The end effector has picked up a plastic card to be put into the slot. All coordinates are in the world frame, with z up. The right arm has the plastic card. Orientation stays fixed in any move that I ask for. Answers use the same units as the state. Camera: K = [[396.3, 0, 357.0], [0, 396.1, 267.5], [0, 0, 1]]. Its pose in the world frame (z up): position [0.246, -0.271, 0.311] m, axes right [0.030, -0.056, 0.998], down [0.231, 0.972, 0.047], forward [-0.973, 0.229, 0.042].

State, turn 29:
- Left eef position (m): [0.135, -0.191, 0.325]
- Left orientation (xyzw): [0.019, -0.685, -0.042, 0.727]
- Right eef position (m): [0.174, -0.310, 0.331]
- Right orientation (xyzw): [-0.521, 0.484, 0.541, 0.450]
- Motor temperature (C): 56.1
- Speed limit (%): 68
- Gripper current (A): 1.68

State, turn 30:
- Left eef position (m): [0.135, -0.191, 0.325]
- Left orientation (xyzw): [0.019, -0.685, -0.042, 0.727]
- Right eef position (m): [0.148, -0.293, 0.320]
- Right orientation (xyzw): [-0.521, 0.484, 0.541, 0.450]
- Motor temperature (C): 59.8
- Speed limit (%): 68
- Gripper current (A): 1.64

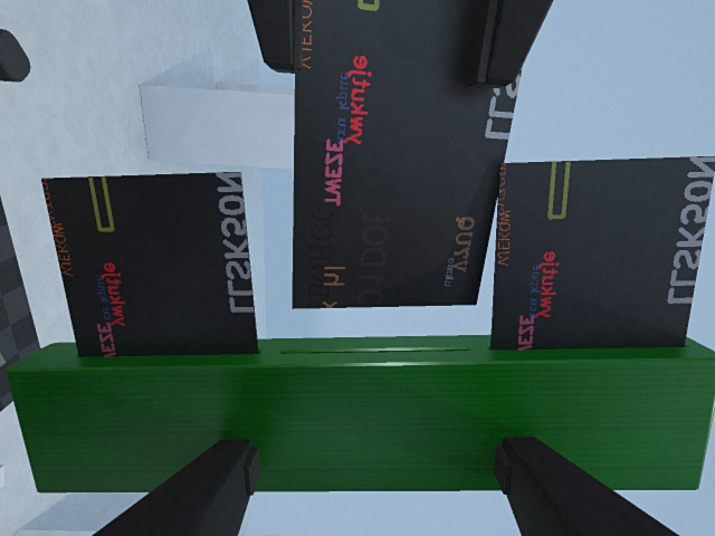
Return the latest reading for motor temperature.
59.8 C
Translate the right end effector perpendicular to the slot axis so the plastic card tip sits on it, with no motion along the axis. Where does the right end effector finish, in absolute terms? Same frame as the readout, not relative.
[0.148, -0.293, 0.315]
